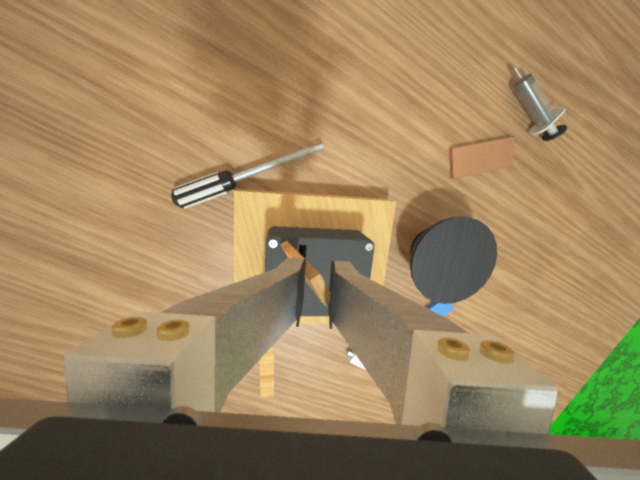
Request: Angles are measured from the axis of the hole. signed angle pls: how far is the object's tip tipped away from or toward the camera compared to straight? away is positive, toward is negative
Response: +4°
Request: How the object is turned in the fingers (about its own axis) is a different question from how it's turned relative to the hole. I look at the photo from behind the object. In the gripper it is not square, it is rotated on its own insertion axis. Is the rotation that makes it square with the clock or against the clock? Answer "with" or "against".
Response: with
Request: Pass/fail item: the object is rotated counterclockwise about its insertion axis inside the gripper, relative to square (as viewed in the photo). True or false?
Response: True
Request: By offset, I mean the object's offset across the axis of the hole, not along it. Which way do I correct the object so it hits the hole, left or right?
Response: right
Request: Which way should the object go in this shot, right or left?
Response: It should go right.
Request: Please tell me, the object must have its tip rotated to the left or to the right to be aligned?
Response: To the right.
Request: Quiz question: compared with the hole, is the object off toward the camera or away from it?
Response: Toward it
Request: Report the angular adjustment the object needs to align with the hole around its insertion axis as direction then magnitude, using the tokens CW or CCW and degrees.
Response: CW 31
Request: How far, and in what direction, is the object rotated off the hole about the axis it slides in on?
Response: 31 degrees counterclockwise
